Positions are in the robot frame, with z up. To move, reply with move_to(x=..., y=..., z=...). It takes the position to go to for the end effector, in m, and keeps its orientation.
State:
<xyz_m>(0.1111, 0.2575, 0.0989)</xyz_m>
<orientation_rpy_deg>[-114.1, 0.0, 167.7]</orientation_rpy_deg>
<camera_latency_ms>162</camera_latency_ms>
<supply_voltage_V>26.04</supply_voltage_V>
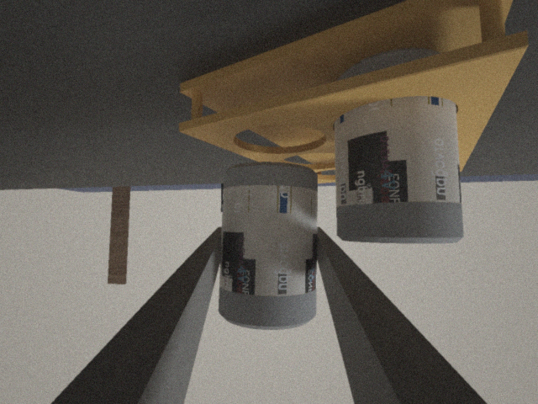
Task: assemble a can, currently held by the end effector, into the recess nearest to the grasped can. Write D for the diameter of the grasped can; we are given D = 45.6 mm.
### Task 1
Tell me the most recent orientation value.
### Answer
[-114.1, 0.0, 167.7]
